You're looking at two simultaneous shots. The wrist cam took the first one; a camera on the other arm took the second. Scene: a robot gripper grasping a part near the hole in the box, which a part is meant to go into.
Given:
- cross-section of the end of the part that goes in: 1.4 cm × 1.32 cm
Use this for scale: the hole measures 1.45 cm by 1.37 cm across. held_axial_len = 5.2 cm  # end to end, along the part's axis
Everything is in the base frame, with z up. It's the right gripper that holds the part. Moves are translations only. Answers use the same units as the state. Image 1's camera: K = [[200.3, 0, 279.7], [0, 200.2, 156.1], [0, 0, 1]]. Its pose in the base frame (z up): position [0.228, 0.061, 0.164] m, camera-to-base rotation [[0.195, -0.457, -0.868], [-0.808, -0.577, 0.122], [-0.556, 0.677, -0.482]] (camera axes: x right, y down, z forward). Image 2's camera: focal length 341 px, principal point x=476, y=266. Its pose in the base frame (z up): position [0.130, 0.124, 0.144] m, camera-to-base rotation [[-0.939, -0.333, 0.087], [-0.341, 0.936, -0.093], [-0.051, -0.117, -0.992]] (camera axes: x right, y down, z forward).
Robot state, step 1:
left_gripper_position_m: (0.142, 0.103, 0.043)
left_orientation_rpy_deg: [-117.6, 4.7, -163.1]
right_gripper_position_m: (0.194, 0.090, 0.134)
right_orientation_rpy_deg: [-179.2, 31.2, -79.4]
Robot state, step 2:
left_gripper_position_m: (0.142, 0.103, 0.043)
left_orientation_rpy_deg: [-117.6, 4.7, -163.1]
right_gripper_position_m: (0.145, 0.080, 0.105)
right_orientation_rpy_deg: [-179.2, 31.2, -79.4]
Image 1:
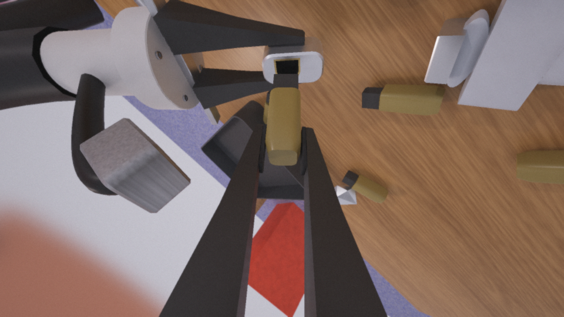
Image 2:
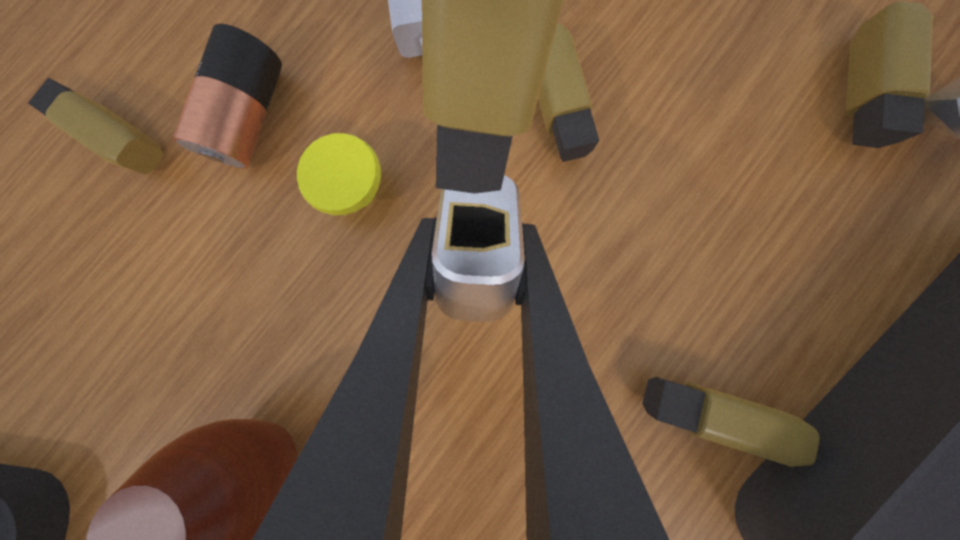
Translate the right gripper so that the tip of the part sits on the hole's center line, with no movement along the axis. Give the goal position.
(0.143, 0.079, 0.105)
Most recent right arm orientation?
[-179.2, 31.2, -79.4]
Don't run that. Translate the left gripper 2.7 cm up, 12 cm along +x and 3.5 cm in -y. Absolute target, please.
(0.262, 0.068, 0.070)
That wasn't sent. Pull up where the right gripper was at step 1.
(0.194, 0.090, 0.134)
